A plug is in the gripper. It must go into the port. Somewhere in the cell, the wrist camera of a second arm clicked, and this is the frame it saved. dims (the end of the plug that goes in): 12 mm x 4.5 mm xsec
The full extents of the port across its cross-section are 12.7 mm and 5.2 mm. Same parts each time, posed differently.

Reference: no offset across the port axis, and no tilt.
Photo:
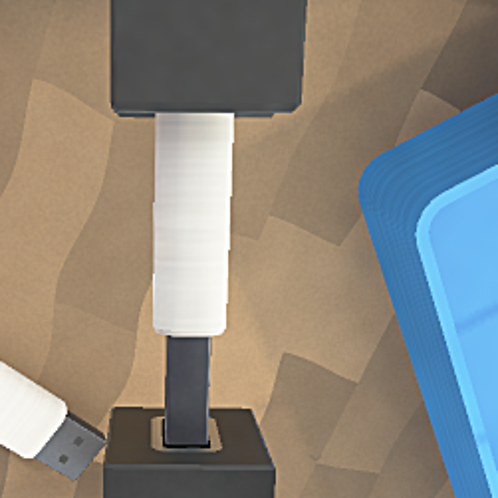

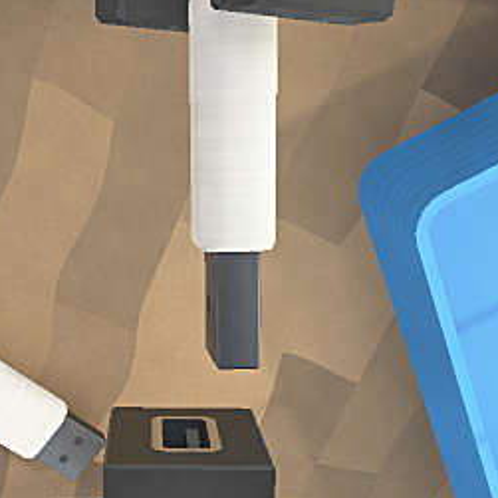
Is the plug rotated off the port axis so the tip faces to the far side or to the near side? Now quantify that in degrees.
0 degrees

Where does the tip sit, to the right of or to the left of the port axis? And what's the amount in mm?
5 mm right

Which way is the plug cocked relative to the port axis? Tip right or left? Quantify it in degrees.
2 degrees right

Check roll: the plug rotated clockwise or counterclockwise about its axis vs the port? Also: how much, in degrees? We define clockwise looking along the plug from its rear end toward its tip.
3 degrees counterclockwise
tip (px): [231, 359]
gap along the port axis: 9 mm

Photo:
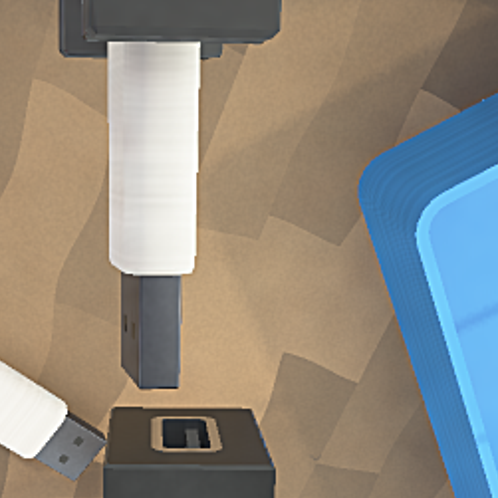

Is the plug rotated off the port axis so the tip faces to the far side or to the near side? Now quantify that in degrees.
0 degrees

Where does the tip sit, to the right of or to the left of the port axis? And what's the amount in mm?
4 mm left

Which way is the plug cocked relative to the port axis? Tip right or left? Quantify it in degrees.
0 degrees

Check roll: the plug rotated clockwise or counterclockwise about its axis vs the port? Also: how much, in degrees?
11 degrees counterclockwise
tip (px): [149, 377]
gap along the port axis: 6 mm

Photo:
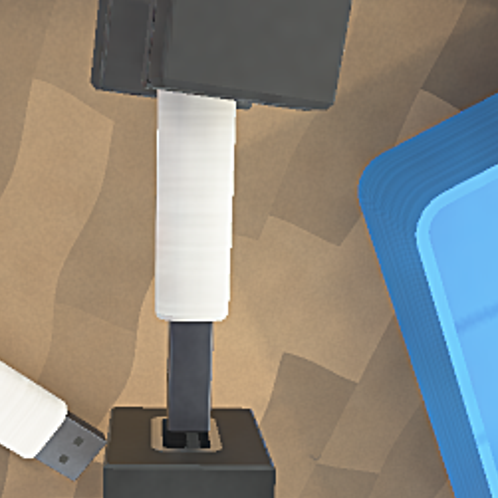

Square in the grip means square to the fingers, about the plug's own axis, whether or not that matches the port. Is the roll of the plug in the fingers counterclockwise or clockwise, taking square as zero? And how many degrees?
17 degrees clockwise

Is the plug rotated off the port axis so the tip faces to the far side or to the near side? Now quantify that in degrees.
0 degrees

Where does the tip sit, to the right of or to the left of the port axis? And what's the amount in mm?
0 mm

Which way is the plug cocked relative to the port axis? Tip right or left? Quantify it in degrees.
0 degrees

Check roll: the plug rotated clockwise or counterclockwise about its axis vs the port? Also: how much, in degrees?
0 degrees
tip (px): [187, 419]
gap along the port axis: 2 mm

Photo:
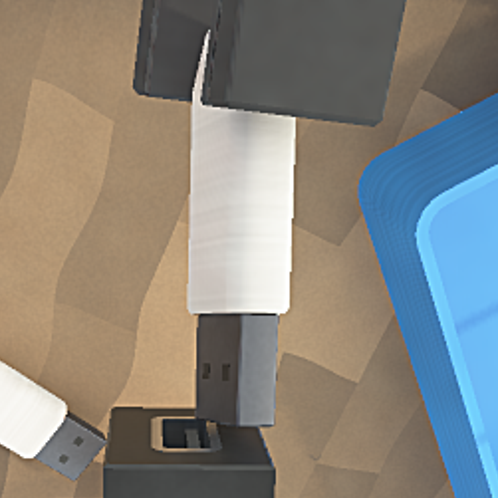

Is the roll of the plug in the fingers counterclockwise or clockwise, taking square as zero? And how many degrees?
0 degrees

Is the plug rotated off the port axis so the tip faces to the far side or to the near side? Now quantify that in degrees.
10 degrees to the near side

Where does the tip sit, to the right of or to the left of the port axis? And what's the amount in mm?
5 mm right

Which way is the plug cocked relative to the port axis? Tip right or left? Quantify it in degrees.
0 degrees

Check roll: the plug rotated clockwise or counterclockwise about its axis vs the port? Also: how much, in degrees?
20 degrees counterclockwise
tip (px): [233, 423]
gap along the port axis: 1 mm

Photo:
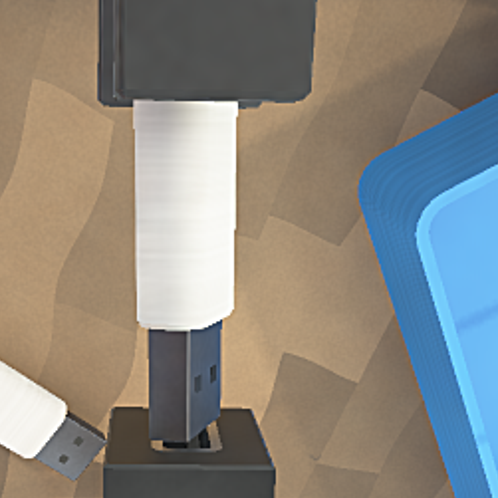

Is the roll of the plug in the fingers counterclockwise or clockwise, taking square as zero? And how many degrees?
27 degrees clockwise

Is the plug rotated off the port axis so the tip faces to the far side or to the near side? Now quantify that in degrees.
0 degrees

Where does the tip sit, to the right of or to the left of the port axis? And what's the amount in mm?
0 mm

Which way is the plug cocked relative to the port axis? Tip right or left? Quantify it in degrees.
1 degree right

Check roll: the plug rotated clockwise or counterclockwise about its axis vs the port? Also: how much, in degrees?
20 degrees clockwise
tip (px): [186, 428]
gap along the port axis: 1 mm

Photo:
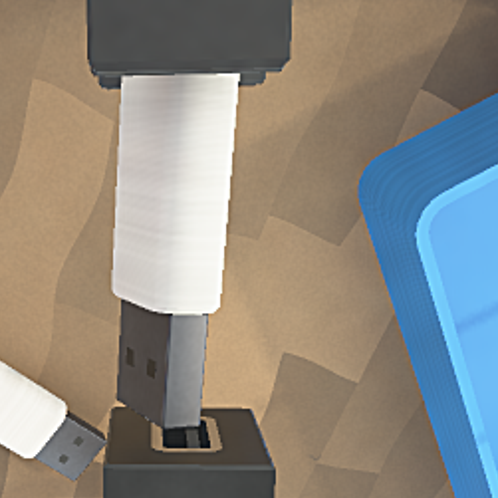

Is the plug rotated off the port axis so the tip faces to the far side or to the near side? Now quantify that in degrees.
1 degree to the far side

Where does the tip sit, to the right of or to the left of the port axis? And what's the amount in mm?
3 mm left

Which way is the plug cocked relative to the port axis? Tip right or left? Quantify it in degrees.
3 degrees left

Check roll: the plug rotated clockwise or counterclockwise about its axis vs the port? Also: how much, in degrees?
25 degrees counterclockwise
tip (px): [156, 413]
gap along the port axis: 3 mm

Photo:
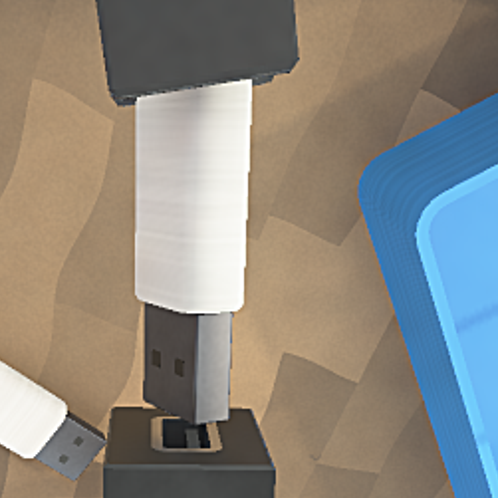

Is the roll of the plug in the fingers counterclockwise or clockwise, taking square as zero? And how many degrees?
28 degrees counterclockwise

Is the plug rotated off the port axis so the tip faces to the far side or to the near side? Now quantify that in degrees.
0 degrees

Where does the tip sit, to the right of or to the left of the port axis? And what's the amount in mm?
0 mm

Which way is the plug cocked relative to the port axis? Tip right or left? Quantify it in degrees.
0 degrees

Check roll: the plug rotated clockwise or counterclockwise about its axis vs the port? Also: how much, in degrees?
28 degrees counterclockwise
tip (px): [184, 411]
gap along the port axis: 2 mm
